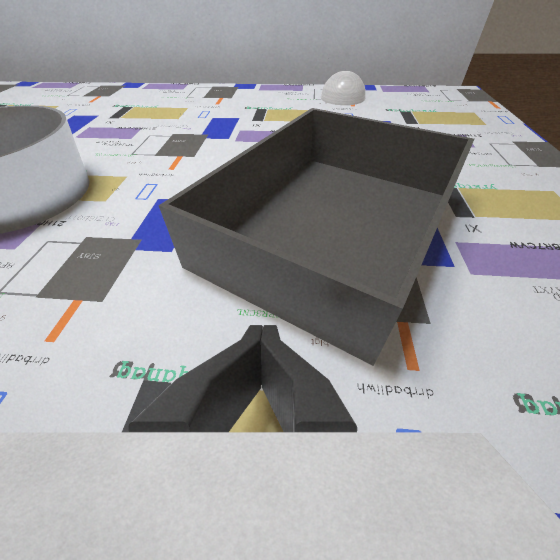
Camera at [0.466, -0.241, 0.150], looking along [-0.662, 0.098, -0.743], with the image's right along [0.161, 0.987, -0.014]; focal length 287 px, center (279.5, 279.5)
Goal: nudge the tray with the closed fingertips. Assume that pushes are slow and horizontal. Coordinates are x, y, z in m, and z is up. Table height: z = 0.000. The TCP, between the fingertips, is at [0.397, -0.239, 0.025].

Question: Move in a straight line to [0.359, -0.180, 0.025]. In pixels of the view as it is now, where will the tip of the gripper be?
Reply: [355, 275]

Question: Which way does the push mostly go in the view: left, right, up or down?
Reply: right

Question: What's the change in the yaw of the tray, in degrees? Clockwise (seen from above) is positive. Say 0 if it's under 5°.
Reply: -13

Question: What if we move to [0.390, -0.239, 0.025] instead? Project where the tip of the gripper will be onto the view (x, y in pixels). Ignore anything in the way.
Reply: [261, 335]

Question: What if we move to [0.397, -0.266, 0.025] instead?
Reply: [208, 356]
